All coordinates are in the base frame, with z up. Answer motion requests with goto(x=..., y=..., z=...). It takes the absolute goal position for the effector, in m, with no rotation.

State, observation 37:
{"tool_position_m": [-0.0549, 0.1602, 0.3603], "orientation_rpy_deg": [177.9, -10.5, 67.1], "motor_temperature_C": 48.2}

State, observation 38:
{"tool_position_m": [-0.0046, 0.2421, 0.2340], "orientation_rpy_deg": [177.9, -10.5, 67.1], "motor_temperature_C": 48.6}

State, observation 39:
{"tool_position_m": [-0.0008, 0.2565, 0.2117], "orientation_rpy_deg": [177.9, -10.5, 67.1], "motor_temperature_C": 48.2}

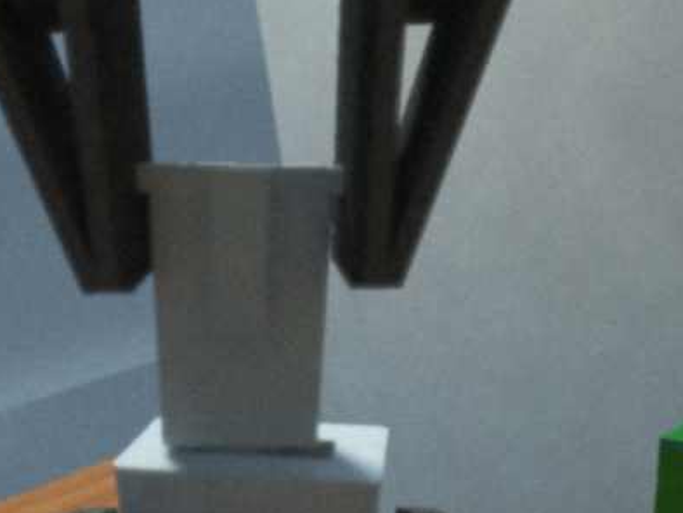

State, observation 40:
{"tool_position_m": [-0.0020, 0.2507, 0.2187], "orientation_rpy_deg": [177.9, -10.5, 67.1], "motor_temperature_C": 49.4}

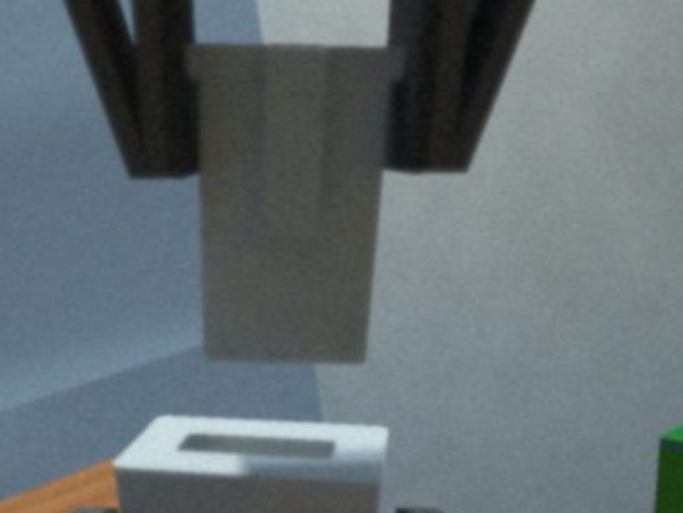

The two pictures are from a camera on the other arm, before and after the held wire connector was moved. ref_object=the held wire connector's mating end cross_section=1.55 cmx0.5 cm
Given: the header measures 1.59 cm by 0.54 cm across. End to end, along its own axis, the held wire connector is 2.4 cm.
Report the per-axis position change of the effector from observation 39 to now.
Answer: [-0.0012, -0.0058, 0.0070]
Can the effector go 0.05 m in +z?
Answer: goto(x=-0.0020, y=0.2507, z=0.2687)
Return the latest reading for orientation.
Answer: [177.9, -10.5, 67.1]
